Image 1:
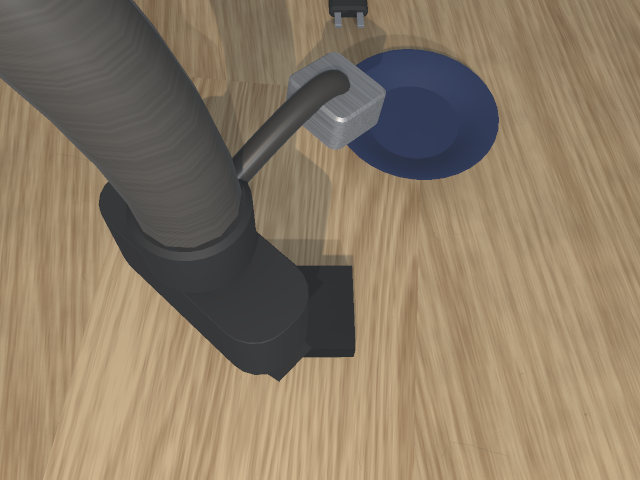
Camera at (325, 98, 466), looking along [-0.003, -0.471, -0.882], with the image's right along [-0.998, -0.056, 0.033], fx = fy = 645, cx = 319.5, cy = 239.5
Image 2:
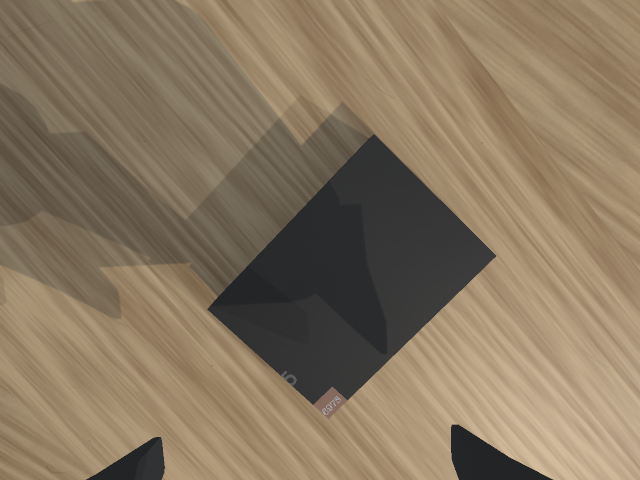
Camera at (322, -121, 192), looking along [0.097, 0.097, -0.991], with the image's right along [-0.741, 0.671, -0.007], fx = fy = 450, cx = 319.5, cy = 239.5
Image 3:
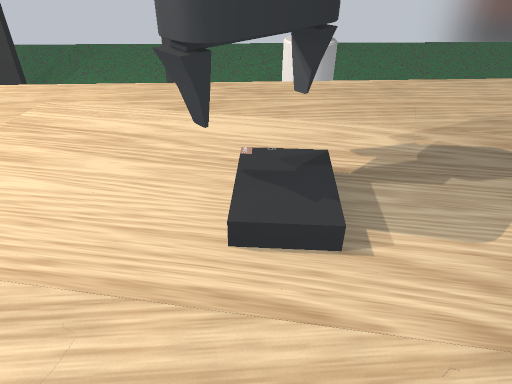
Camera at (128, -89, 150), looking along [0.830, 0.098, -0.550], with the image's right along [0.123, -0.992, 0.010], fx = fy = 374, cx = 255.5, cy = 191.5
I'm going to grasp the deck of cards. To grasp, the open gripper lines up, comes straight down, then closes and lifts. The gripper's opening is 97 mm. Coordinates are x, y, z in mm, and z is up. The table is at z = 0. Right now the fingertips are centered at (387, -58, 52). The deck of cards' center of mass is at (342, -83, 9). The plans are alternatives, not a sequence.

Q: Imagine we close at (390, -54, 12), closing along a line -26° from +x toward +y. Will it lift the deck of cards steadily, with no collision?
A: No

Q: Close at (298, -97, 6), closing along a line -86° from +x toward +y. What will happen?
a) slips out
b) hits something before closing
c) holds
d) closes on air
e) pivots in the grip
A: c

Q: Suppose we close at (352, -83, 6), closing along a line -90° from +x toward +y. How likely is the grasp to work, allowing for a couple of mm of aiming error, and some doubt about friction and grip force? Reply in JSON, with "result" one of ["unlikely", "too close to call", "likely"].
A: {"result": "likely"}

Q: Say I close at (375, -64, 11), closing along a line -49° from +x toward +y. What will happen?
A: It slips out as the fingers close.

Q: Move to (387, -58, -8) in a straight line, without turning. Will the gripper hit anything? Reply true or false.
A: true

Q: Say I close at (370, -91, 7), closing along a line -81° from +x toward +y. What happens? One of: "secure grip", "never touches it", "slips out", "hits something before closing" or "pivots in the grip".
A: secure grip

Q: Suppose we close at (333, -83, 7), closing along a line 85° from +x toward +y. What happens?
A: It's held firmly, and lifts cleanly.

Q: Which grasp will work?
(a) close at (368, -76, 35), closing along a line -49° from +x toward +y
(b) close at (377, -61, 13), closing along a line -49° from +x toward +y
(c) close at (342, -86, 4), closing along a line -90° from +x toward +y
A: (c)

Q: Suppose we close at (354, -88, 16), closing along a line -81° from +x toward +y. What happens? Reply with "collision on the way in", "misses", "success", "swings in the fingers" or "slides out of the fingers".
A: success
